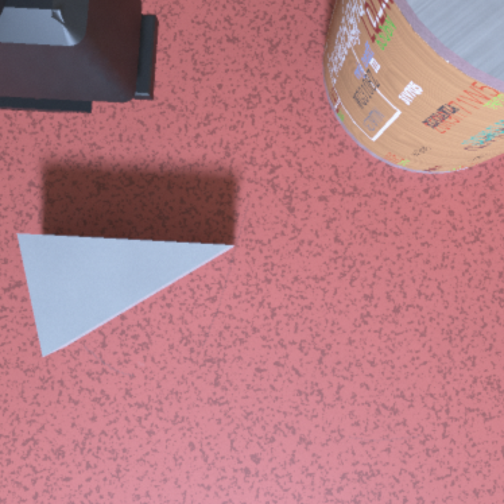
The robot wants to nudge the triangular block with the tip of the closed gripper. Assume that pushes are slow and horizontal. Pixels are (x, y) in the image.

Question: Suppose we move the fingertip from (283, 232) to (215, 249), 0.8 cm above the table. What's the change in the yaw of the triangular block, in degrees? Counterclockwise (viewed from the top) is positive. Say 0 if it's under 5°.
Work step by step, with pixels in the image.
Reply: In the image, it goes mostly left.
The center of mass is at (106, 276).
The push's line passes through the center of mass.
Pushing left, through the center of mass, slides it with almost no turn.
Answer: 0
